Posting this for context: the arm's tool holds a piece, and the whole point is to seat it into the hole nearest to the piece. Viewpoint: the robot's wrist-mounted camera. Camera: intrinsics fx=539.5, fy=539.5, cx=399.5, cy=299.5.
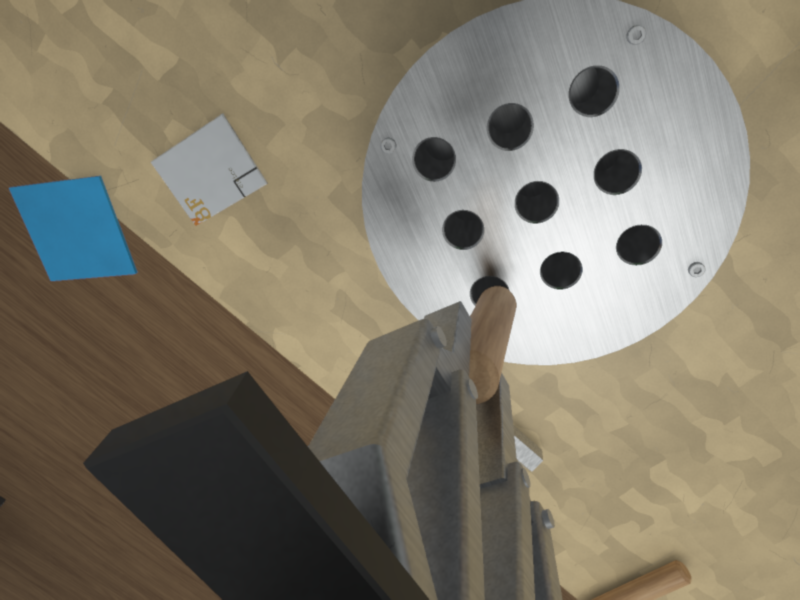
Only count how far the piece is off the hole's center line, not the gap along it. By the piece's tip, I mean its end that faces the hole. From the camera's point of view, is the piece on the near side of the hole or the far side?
The near side.

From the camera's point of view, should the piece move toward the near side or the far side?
Toward the far side.

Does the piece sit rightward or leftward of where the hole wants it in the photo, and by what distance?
Rightward, 3.5 mm

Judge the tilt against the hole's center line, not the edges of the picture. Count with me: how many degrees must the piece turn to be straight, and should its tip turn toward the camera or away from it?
12 degrees, toward the camera.

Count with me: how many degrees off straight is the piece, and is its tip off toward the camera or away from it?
12 degrees, away from the camera.

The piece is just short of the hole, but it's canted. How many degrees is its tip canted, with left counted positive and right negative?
-5°

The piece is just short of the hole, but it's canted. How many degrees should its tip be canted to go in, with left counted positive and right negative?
+5°

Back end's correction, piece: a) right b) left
a
